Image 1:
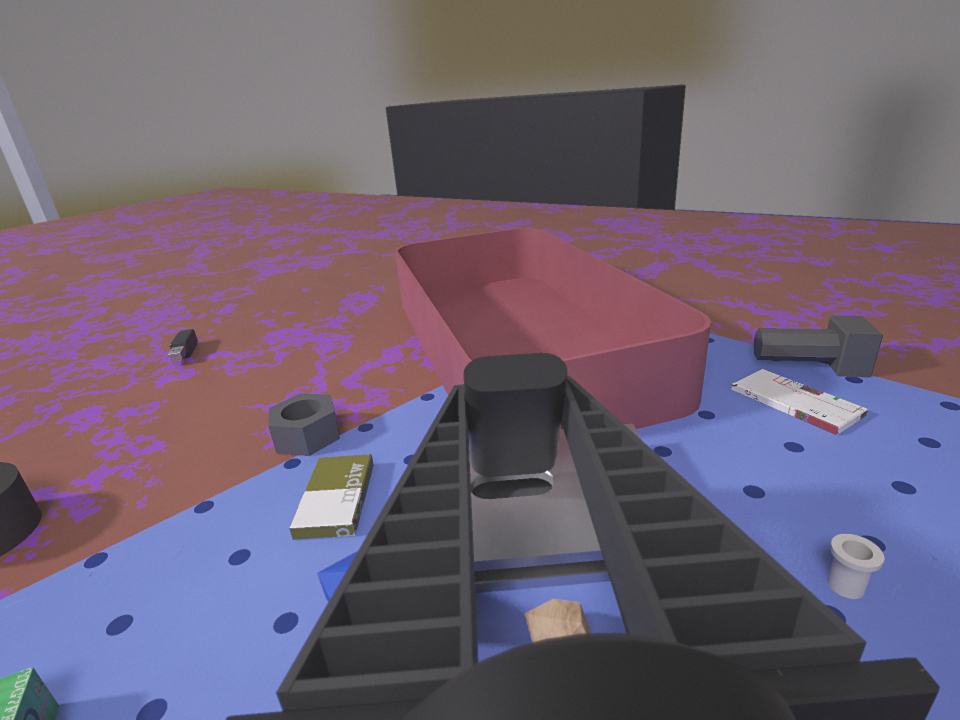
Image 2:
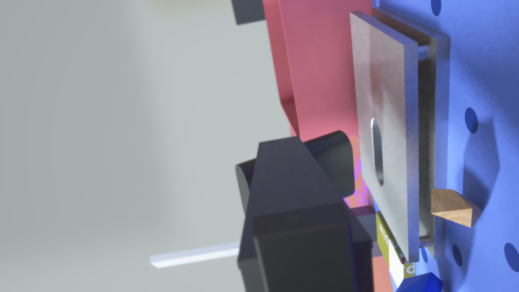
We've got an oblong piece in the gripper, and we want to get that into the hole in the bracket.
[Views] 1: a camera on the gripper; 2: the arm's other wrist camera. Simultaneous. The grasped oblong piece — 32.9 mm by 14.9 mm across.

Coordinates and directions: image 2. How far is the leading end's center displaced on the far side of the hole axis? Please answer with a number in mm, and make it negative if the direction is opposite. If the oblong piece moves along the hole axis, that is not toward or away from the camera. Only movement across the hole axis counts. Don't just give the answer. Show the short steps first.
Image 2: leading end at (344, 163), hole at (377, 152)
Image 1: leading end at (513, 458), hole at (511, 483)
Let g be the gap along the axis, d the offset away from image 2's camera, and s the offset downward in image 2
s ≈ 2.3 mm
In image 2 it looks 15.1 mm out along the axis: 0.97 g + 0.23 d = 15.1
In image 1 it looks 1.1 mm across the axis (right is positive): -0.55 d - 0.84 s = 1.1
Solving: g = 16.9 mm, d = -5.5 mm
Final answer: -5.5
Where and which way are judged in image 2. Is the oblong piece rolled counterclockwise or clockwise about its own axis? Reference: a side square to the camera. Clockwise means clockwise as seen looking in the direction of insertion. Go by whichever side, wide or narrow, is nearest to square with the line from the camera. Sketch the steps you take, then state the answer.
Across its leading end, its midline runs from (342, 131) to (346, 193)
Square to the camera, that would run from (331, 130) to (357, 196)
So it's rolled about 34° clockwise
Final answer: Clockwise
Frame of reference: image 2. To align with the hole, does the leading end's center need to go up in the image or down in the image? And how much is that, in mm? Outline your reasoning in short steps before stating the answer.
Leading end at (344, 163), hole at (377, 152)
Gap along the axis ≈ 16.8 mm
Pushed straight in, it lands at (380, 157)
Its miss has a component of 4.9 px down in the image
Scale that way ≈ 2.17 px/mm
Offset = 4.9 / 2.17 = 2.3 mm
Final answer: Up, 2.3 mm
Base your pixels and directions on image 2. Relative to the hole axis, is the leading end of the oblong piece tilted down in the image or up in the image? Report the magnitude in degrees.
Up, 9 degrees
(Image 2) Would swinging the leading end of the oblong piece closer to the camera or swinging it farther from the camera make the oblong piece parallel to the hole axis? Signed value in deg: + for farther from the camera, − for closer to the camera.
-18
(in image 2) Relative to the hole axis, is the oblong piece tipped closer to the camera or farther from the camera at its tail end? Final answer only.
Closer
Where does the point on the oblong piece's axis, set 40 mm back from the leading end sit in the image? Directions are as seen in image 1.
(514, 390)
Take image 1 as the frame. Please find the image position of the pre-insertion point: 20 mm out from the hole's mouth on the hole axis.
(509, 442)
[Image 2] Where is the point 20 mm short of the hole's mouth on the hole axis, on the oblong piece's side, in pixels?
(335, 160)
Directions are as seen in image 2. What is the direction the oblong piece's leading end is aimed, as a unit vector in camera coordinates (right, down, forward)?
[0.91, -0.30, 0.29]
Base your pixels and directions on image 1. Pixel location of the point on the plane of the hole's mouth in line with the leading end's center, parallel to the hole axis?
(515, 492)
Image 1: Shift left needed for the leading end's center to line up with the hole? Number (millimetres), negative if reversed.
1.1
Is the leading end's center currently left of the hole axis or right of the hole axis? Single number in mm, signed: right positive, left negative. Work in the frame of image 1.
1.1
